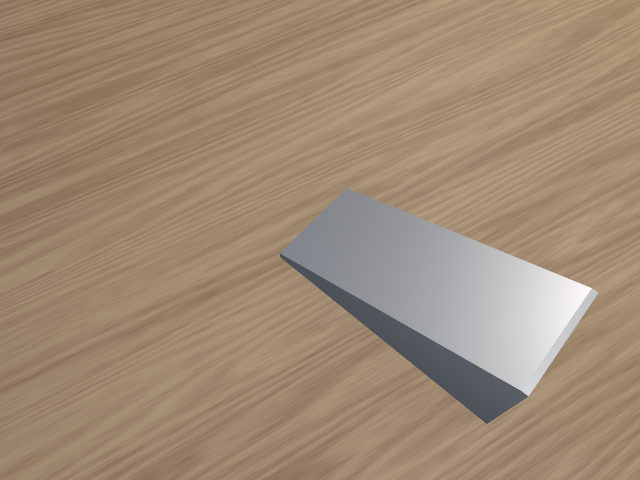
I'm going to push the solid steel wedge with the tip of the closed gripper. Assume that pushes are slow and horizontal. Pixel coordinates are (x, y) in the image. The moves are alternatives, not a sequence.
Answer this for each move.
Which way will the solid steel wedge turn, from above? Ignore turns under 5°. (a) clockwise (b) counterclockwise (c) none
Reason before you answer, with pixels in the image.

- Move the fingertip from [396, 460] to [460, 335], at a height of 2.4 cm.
Center of mass: [446, 303]
Looking along the push, its line passes 0.8 cm right of the center of mass.
Pushing on the right turns it counterclockwise.
Answer: b

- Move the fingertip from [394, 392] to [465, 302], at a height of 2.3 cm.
Center of mass: [446, 303]
Looking along the push, its line passes 0.5 cm right of the center of mass.
Pushing on the right turns it counterclockwise.
Answer: b
